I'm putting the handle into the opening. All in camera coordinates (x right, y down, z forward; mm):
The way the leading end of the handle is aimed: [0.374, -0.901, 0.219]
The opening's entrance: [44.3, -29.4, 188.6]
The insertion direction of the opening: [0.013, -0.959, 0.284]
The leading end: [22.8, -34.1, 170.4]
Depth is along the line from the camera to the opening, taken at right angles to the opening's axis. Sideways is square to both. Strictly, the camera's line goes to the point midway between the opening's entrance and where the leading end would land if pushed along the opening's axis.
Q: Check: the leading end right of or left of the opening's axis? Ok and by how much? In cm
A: 1.74 cm left

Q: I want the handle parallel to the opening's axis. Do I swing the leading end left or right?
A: Left

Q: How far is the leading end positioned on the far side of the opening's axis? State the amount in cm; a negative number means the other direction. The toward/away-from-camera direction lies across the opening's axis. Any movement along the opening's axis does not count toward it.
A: -2.27
